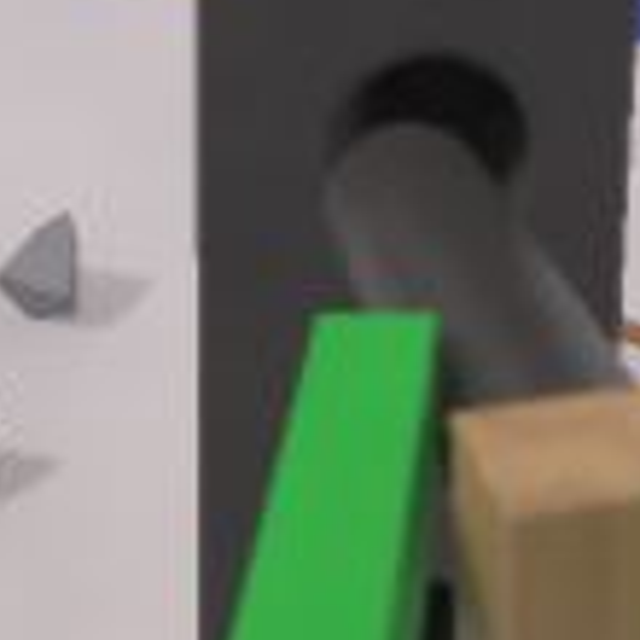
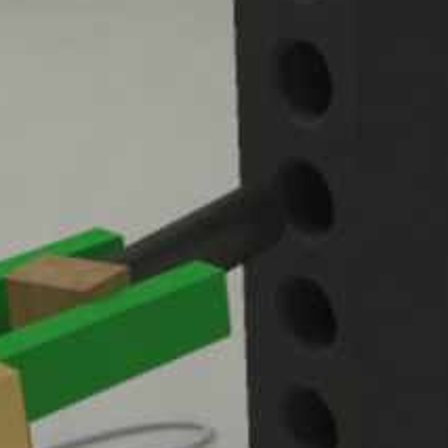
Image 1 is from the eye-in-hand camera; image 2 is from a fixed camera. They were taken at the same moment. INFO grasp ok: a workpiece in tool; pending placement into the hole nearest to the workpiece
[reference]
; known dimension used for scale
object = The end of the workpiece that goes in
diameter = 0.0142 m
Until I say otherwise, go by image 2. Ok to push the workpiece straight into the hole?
No. Tilt the workpiece's rear end 7° toward the top of the picture and 16° away from the viewer, pivoting on its tip. Move the workpiece 1.8 mm toward the viewer. Then guide it straight in.
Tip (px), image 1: [404, 201]
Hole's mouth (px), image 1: [434, 149]
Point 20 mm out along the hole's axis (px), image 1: [417, 235]
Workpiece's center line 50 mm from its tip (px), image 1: [573, 481]
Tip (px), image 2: [256, 215]
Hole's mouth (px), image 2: [302, 202]
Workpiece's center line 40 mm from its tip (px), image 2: [144, 279]
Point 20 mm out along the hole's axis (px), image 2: [231, 225]
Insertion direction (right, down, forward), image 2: [0.73, -0.22, 0.65]
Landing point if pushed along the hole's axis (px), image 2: [297, 202]
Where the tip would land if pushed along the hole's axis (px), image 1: [415, 153]
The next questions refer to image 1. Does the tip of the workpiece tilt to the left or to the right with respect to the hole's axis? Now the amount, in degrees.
Left, 17°
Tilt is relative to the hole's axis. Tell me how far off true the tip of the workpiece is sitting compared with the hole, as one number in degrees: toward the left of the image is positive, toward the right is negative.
17°
